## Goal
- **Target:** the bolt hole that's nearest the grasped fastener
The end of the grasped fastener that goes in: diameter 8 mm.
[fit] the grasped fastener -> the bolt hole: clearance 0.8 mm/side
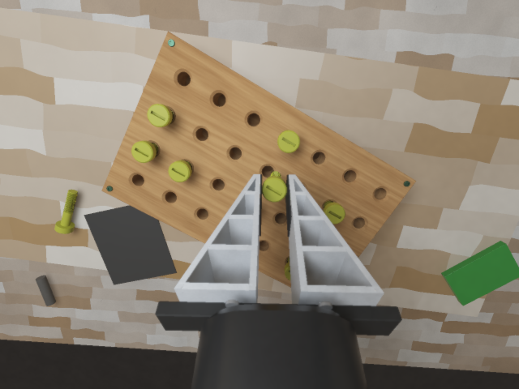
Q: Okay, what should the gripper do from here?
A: Swing the grasped fastener's tail end 3° to the right, pivoting on its tip. Shift the grasped fastener 6 mm to the left and 2 mm toward the top of the picture. Then slide it straight in.
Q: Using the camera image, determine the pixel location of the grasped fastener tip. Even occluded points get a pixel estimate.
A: [275, 176]
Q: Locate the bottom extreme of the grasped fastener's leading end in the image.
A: [275, 181]
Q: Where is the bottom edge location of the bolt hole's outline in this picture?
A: [267, 178]
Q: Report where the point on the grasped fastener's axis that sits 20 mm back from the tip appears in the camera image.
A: [275, 182]
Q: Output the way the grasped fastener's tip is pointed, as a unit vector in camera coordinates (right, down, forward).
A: [0.08, -0.27, 0.96]
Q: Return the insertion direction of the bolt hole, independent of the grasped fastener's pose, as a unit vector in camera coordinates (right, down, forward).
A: [0.02, -0.29, 0.96]
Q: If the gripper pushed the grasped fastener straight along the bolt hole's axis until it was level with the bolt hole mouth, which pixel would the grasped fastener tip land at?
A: [275, 174]
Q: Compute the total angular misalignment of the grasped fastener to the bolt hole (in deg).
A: 3
